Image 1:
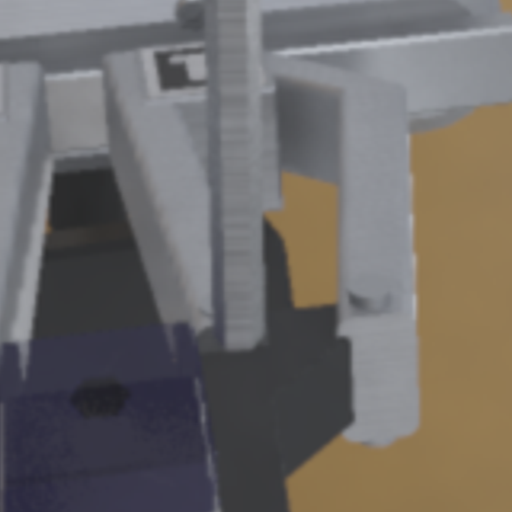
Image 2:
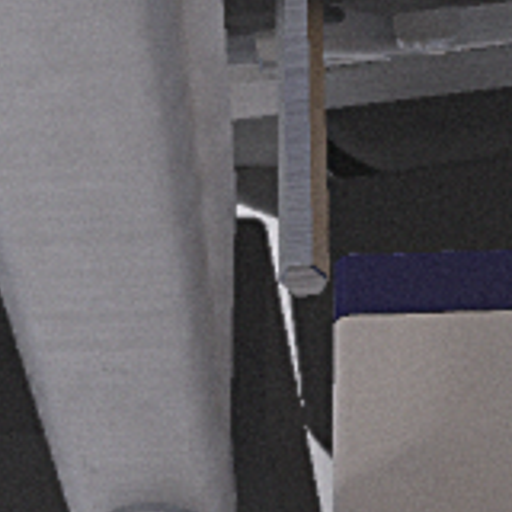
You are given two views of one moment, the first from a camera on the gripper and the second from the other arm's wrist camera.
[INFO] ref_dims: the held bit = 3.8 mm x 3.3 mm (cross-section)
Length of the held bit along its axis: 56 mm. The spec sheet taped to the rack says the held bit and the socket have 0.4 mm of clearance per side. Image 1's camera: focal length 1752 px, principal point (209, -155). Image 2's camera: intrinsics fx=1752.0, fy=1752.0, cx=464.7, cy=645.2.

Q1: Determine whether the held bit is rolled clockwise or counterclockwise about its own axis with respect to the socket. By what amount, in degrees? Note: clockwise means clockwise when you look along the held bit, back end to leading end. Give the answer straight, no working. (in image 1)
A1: clockwise, 6.3°

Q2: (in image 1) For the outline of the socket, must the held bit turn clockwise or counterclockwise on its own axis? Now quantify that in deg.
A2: counterclockwise, 6.3°

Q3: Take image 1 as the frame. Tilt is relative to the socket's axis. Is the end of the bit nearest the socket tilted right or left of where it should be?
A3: left

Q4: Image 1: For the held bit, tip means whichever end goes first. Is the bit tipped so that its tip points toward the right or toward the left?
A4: Its tip points toward the left.

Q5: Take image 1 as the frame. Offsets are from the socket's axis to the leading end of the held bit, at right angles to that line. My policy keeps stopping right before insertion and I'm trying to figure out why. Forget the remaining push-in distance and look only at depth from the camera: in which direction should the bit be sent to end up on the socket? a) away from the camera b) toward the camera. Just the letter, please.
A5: b

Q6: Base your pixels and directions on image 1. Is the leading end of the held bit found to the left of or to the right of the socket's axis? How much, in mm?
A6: right, 11 mm

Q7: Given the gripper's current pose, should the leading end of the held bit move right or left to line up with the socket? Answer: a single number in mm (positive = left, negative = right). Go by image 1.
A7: 11

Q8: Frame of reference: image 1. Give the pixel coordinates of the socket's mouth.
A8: (99, 396)

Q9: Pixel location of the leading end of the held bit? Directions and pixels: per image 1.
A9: (238, 336)

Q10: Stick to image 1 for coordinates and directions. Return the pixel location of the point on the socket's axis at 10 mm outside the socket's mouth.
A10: (88, 287)

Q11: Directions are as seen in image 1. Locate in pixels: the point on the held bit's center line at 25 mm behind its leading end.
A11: (232, 44)

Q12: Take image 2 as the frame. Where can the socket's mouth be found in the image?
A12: (449, 319)

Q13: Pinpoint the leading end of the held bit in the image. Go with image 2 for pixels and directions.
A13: (304, 282)

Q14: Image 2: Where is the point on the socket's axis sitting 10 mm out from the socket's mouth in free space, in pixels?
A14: (446, 216)

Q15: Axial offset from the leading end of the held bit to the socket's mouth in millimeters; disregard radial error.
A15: 4 mm

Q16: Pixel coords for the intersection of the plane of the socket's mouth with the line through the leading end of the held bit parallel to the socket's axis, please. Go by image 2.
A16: (303, 320)

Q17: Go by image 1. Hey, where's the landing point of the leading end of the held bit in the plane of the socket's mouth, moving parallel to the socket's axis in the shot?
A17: (240, 375)
